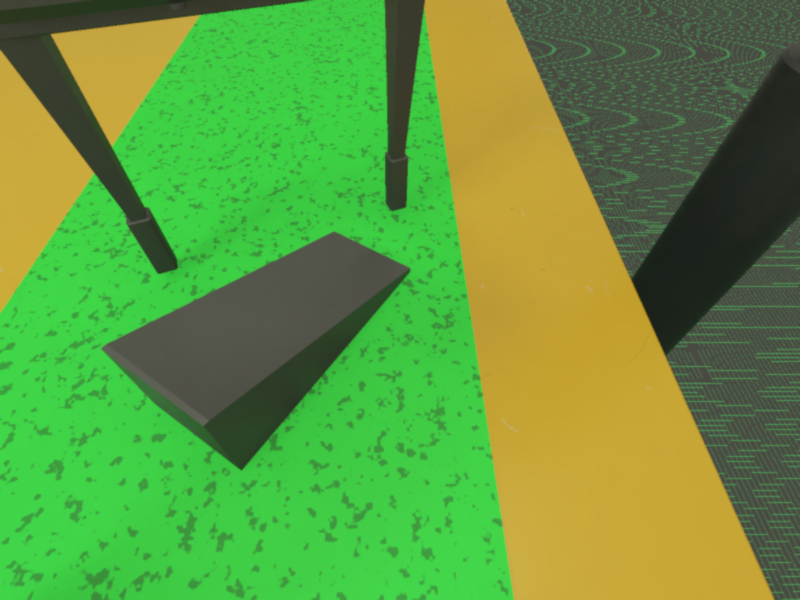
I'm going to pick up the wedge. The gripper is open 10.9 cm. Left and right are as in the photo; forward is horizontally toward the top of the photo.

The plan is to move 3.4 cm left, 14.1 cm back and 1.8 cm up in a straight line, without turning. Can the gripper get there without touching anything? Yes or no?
No
